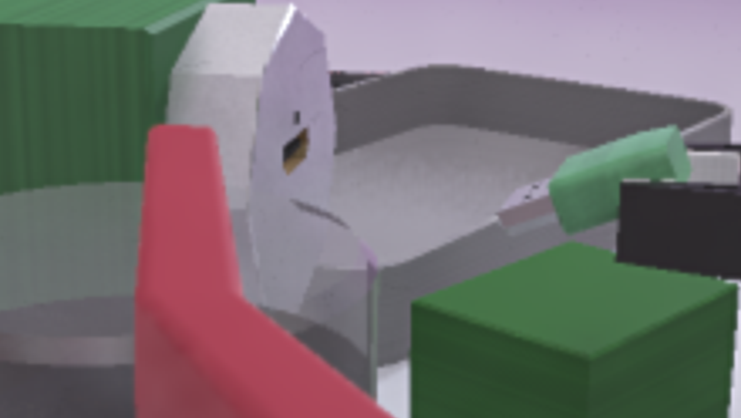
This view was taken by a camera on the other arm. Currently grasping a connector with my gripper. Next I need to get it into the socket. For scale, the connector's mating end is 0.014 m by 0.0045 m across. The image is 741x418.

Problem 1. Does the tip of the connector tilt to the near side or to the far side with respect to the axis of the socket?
Far side
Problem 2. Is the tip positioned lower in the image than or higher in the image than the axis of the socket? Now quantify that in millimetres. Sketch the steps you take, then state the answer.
Tip at (510, 214), socket at (296, 151)
Gap along the axis ≈ 33.3 mm
Pushed straight in, it lands at (297, 200)
Its miss has a component of 49.2 px toward the bottom of the picture
Scale that way ≈ 6.5 px/mm
Offset = 49.2 / 6.5 = 7.6 mm
Answer: 7.6 mm lower
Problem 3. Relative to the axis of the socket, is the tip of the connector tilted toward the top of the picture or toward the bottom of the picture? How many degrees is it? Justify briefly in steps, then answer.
Tip at (510, 214)
20 mm back along its center line: (634, 172)
If it were straight, that would be at (643, 222)
The difference has a component of 49.2 px toward the top of the picture
At about 6.83 px/mm, that's 49.2 / 6.83 = 7.2 mm
Its rear end leans asin(7.2 / 20) = 21° that way, so its tip points toward the bottom of the picture
Answer: 21 deg down
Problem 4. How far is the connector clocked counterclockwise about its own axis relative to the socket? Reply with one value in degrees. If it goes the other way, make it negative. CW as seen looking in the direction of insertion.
-3
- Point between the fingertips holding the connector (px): (622, 199)
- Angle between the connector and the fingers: 24 deg
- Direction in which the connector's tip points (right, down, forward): [-0.85, 0.33, 0.42]
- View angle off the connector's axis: 74 deg
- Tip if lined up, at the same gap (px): (511, 163)
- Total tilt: 23 deg
